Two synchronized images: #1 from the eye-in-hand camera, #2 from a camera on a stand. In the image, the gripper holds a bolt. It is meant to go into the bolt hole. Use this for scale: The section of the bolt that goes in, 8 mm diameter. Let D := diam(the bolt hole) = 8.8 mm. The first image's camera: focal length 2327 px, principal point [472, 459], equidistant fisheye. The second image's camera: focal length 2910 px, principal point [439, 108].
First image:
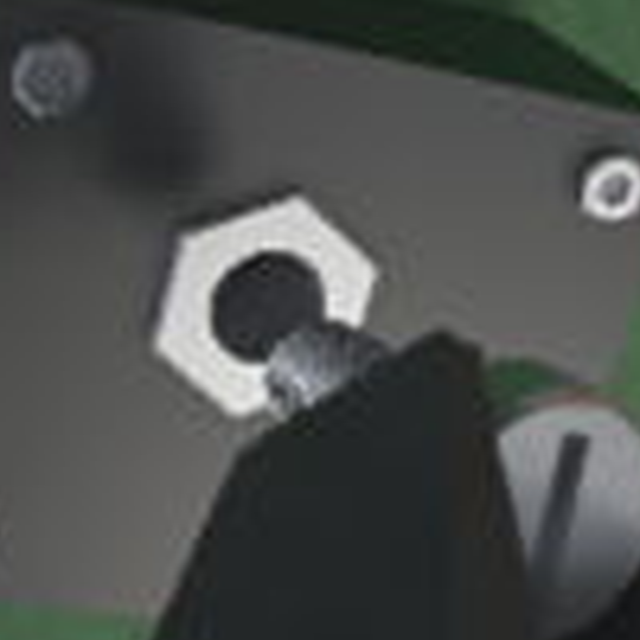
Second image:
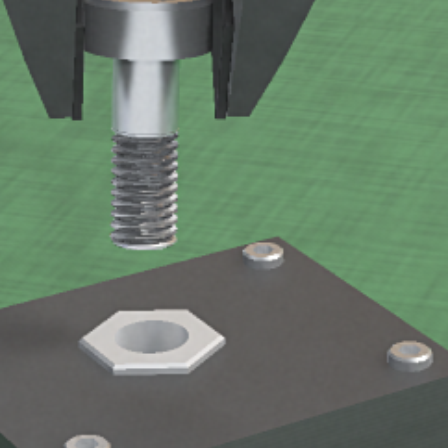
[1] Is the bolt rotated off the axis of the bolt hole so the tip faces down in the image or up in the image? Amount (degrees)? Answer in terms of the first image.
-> Down, 5°

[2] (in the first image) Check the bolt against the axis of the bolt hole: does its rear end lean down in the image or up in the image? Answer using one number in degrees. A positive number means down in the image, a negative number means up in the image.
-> -5

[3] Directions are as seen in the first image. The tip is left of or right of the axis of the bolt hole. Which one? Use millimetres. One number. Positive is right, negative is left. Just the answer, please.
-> -0.5

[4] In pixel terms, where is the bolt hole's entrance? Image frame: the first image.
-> [267, 307]

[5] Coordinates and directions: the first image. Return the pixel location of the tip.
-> [315, 371]

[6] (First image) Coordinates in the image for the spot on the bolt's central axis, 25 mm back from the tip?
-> [512, 496]

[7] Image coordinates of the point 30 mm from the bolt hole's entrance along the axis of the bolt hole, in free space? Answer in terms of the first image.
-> [416, 491]

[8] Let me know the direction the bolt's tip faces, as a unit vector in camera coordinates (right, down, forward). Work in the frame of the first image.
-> [-0.50, -0.31, 0.81]

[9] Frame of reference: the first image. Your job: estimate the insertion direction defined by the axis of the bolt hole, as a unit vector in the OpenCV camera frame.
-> [-0.37, -0.42, 0.83]

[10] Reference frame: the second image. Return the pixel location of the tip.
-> [143, 242]

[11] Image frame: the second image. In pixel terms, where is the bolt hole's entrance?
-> [151, 336]

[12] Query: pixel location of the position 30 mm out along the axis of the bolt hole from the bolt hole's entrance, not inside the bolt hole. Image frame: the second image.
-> [145, 101]

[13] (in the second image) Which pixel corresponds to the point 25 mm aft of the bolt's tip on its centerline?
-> [146, 32]

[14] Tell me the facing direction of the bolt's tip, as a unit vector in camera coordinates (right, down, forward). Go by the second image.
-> [-0.04, 0.98, 0.21]

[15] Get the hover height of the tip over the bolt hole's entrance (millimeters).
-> 12.4 mm

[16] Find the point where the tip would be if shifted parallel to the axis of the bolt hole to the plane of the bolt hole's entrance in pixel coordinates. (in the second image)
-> [146, 337]

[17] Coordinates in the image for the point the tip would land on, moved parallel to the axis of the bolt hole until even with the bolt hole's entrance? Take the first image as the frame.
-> [260, 303]
